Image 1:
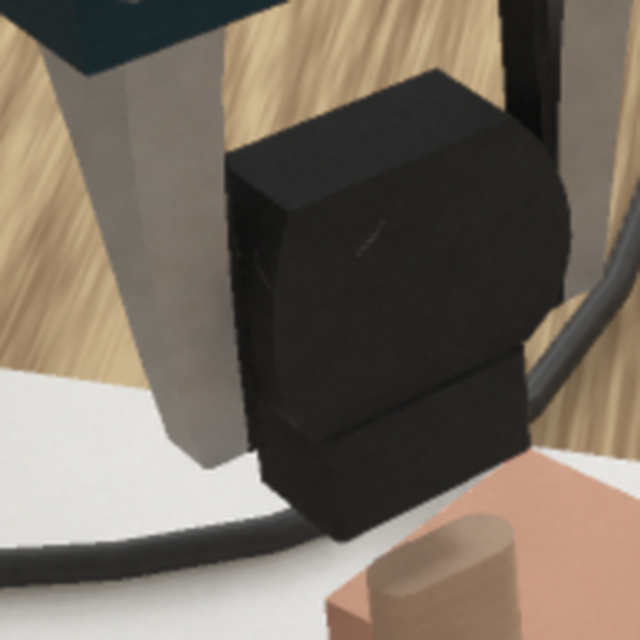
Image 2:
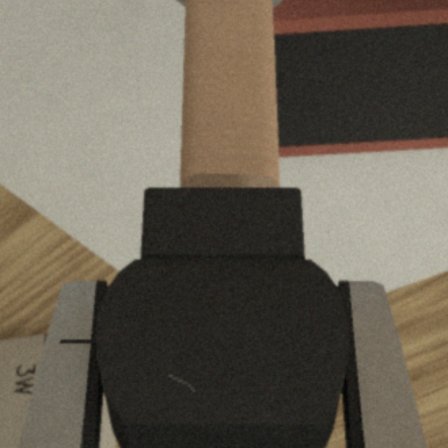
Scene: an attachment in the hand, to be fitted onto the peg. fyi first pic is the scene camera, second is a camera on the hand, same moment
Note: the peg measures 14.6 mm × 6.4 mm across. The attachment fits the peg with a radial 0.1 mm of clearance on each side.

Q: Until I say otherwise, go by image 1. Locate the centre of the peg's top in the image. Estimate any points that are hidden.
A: (441, 553)
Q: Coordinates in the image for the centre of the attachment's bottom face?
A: (397, 465)
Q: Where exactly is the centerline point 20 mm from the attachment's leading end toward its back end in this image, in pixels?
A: (379, 280)
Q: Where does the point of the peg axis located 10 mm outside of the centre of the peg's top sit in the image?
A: (433, 465)
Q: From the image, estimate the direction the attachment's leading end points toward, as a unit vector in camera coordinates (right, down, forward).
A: [-0.04, 0.81, 0.58]
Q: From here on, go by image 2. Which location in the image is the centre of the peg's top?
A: (229, 188)
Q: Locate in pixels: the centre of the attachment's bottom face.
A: (222, 215)
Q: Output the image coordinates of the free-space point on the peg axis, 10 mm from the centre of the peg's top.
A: (230, 243)
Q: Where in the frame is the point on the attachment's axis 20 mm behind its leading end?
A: (222, 340)
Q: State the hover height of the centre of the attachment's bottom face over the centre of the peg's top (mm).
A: 8.2
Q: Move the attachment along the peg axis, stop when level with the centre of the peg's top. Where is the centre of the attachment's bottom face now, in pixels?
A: (222, 169)
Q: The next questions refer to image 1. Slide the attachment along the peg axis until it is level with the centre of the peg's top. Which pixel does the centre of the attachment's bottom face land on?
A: (404, 536)
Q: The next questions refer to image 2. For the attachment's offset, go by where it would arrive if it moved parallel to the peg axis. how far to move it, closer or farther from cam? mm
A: farther, 4.1 mm
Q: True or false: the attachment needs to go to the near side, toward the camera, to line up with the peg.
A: False
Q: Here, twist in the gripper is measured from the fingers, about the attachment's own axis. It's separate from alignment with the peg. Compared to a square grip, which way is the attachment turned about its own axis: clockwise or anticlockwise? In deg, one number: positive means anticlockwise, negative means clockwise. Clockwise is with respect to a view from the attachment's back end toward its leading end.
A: 0
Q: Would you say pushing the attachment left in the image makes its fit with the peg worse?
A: Yes
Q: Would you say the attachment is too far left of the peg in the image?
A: Yes
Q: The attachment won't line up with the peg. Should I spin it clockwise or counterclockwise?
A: Spin it 2° clockwise.
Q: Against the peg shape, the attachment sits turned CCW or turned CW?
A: CCW
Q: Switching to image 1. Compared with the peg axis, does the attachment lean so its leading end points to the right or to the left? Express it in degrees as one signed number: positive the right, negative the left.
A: 0
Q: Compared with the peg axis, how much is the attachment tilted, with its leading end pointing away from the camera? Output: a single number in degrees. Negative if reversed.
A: 0
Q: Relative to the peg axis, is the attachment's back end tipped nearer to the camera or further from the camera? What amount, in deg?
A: 0°
